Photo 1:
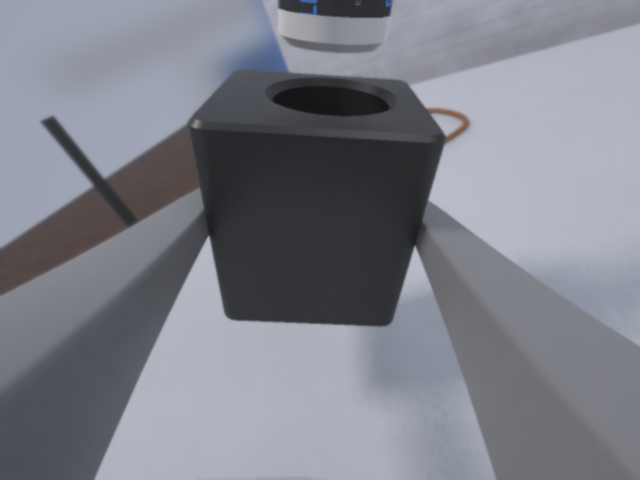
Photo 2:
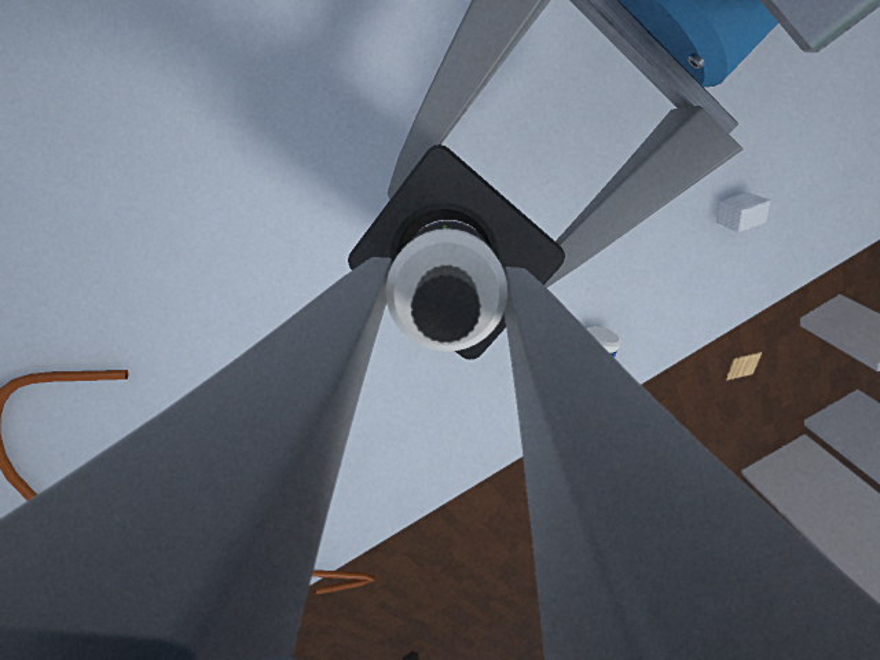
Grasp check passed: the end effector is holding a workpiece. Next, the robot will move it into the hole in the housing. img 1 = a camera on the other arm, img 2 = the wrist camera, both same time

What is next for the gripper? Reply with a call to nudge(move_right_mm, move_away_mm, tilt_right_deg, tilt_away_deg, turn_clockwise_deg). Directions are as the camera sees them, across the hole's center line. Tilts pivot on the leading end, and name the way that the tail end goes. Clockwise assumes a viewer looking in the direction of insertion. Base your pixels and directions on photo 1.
nudge(0.7, 1.3, 0, 0, 0)
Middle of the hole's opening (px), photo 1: (331, 93)
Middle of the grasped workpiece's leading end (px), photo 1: (332, 44)
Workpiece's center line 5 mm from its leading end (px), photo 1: (333, 20)
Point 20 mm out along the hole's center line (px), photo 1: (337, 4)
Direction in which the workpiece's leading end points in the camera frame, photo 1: [-0.06, 0.78, 0.62]
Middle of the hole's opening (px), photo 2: (444, 259)
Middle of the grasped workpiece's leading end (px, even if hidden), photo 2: (447, 263)
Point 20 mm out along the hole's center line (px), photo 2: (442, 269)
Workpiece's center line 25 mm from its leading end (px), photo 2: (447, 278)
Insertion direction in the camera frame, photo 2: [0.02, -0.28, 0.96]
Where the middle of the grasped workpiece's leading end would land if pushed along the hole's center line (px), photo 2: (448, 257)
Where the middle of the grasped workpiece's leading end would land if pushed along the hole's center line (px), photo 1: (328, 95)
